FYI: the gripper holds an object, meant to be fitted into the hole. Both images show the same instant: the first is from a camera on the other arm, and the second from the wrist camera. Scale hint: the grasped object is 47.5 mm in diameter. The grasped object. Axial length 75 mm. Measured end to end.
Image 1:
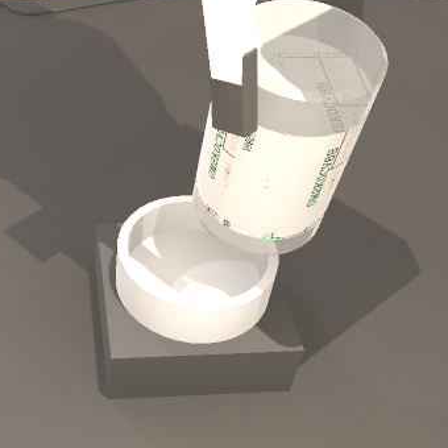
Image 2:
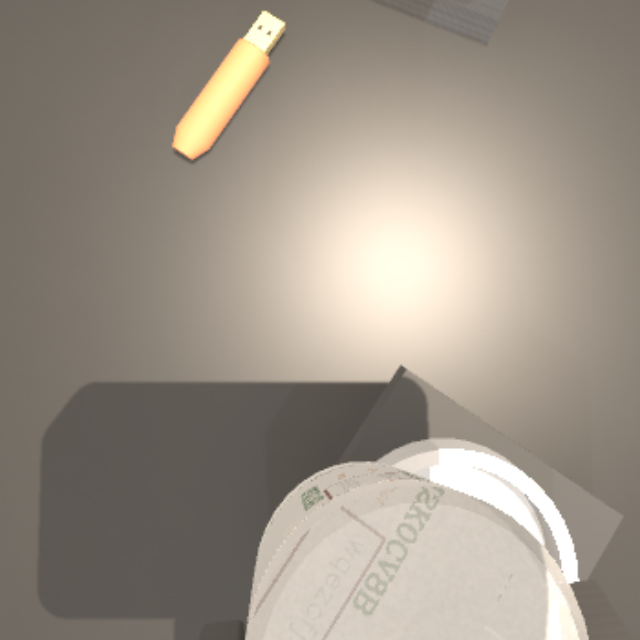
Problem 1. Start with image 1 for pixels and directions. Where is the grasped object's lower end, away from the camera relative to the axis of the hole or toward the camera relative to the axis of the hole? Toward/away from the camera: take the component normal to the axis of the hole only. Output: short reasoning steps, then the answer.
Image 1: leading end at (255, 206), hole at (197, 247)
Image 2: leading end at (361, 571), hole at (454, 578)
Let g be the gap along the axis, d the offset away from image 1's camera, and s the offset to the right in image 1
s ≈ 17.8 mm
In image 1 it looks 18.9 mm out along the axis: 0.72 g + 0.7 d - 0.03 s = 18.9
In image 2 it looks -18.9 mm across the axis (right is positive): -0.97 d - 0.23 s = -18.9
Solving: g = 12.2 mm, d = 15.3 mm
Final answer: Away
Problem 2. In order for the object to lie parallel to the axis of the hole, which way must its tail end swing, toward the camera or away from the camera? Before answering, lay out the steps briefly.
Leading end at (255, 206)
50 mm back along its center line: (286, 106)
If it were straight, that would be at (282, 92)
The difference has a component of 12.2 px toward the camera
At about 1.64 px/mm, that's 12.2 / 1.64 = 7.4 mm
Its tail end leans asin(7.4 / 50) = 9° that way, so its leading end points away from the camera
Final answer: Away
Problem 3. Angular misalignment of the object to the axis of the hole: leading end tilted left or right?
Left
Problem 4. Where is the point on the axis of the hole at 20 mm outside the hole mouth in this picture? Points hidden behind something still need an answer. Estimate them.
(204, 208)
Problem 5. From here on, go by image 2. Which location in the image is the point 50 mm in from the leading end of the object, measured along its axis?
(394, 630)
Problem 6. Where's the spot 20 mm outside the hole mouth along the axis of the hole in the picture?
(467, 608)
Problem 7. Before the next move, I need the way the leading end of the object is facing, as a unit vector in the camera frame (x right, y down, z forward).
[-0.11, 0.28, 0.95]
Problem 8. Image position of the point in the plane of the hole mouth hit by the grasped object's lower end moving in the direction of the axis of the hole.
(360, 555)
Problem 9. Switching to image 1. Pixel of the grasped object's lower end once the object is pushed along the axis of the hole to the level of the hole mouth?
(249, 230)
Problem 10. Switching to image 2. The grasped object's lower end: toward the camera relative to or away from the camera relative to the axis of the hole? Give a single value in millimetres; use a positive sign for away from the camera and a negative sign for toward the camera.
-10.5
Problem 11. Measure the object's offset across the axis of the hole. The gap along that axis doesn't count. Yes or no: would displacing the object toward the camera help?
No
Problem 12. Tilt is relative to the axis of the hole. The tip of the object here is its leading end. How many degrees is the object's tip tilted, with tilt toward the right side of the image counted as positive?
-7°
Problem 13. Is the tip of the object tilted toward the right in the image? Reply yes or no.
no
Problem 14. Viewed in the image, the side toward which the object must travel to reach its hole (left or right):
Right
